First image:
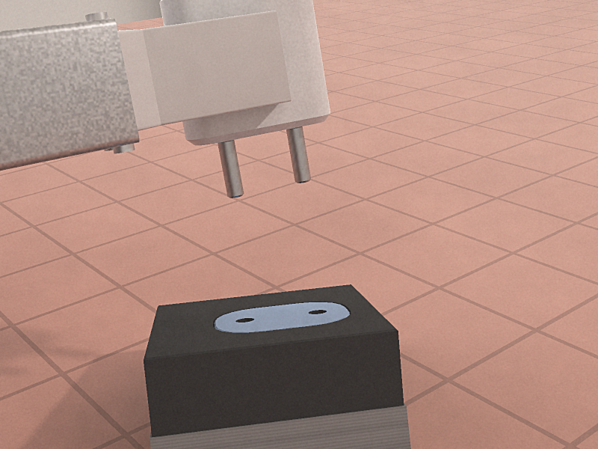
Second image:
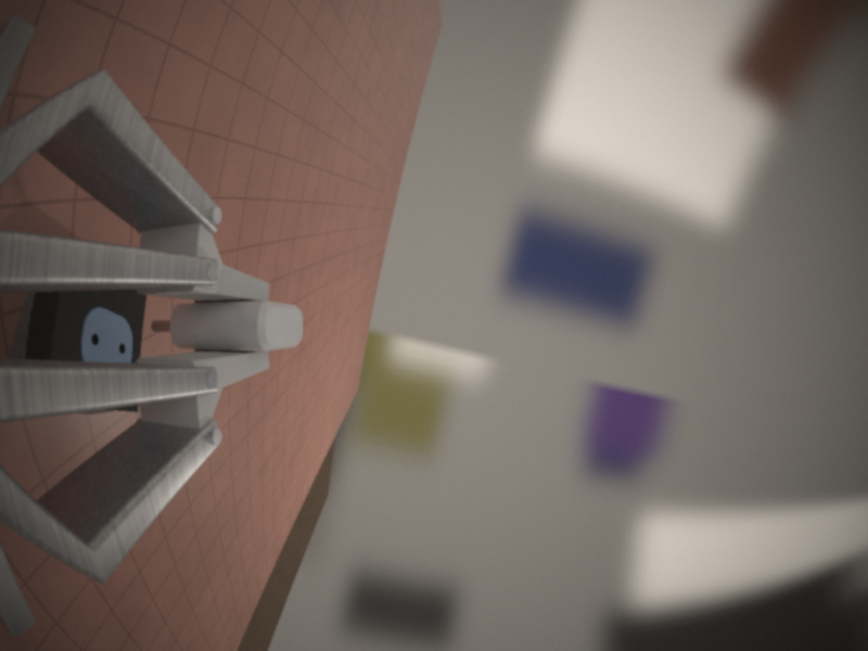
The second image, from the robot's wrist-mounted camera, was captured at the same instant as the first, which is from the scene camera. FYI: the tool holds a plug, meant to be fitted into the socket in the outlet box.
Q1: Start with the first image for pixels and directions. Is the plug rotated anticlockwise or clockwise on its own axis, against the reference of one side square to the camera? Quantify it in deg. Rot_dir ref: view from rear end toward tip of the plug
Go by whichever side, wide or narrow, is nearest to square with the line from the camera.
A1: Anticlockwise, 17 degrees
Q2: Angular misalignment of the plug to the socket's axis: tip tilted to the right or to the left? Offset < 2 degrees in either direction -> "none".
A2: Right
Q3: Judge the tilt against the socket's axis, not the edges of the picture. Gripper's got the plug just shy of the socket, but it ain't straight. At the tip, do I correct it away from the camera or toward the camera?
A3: Toward
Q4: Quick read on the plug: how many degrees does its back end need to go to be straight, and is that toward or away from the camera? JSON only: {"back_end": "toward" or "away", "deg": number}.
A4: {"back_end": "away", "deg": 4}
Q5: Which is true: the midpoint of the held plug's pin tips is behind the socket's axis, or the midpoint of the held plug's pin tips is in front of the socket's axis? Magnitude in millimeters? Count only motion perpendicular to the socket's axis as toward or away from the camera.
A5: Behind, 6.7 mm
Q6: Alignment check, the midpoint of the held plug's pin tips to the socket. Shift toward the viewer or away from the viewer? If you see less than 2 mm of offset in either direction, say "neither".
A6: Toward
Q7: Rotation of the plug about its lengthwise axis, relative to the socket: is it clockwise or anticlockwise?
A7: Anticlockwise
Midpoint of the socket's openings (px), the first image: (281, 316)
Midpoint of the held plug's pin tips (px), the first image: (270, 189)
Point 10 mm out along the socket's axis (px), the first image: (277, 278)
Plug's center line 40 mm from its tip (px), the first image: (243, 35)
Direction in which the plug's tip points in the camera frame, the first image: [0.16, 0.97, 0.18]
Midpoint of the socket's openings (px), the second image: (109, 344)
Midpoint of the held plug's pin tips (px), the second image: (168, 326)
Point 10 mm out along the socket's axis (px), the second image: (125, 343)
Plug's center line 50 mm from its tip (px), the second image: (278, 326)
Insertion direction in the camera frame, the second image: [-0.99, 0.04, -0.10]
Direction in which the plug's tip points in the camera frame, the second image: [-1.00, 0.00, 0.00]
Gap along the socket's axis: 32.7 mm
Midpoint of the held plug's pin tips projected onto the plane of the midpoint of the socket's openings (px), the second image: (111, 329)
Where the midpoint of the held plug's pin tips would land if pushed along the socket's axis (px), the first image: (281, 310)
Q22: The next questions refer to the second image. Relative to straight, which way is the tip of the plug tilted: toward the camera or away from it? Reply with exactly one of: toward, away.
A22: away
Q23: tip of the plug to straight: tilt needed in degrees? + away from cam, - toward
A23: -6°
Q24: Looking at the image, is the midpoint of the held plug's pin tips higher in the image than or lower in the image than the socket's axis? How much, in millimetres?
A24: Higher, 6.3 mm
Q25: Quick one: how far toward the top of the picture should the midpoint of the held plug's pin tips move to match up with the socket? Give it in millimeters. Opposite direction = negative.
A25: -6.3
